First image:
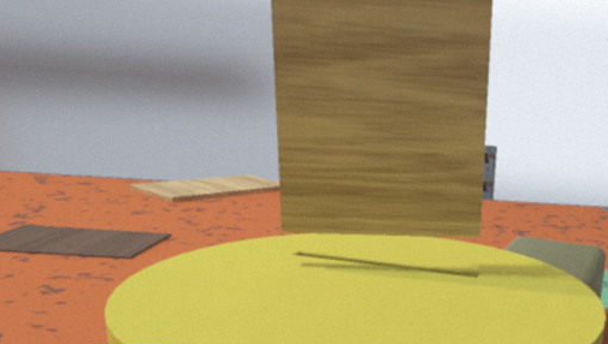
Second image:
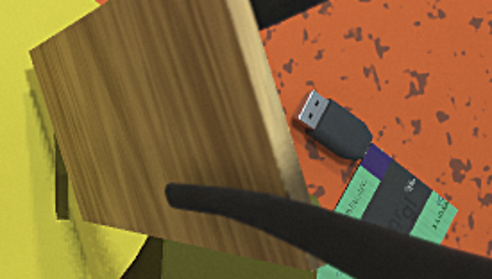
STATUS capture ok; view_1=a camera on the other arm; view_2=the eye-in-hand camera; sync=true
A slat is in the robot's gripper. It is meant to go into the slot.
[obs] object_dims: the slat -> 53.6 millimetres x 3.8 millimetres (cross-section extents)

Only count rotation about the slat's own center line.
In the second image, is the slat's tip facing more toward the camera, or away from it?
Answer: Away

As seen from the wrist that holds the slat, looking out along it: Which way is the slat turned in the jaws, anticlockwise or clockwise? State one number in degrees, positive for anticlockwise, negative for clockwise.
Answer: +18
